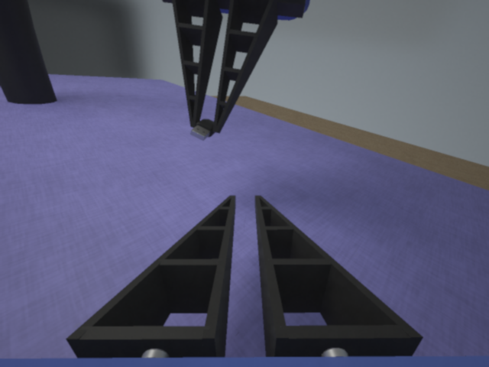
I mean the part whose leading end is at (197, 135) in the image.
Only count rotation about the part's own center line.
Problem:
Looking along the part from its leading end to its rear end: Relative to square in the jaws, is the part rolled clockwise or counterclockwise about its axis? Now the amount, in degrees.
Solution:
clockwise, 16 degrees
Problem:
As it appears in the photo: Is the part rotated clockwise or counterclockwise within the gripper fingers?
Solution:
clockwise
